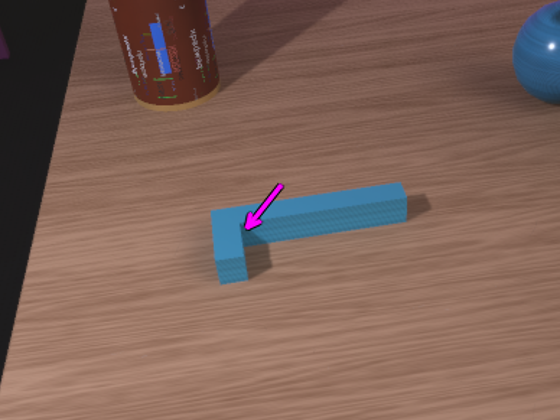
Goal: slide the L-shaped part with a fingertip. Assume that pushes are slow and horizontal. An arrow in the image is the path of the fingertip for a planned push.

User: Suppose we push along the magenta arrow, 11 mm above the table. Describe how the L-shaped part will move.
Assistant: It slides, and turns counterclockwise by about 20° (seen from above).

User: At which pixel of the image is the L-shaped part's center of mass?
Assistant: [294, 223]

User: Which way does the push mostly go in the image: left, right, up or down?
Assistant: down
